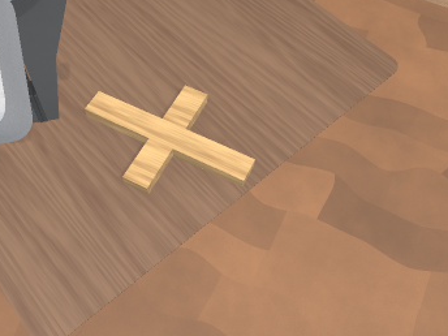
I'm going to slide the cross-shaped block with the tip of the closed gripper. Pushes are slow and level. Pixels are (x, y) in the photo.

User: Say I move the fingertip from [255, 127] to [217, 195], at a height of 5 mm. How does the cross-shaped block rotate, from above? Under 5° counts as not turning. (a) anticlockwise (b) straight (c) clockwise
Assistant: c
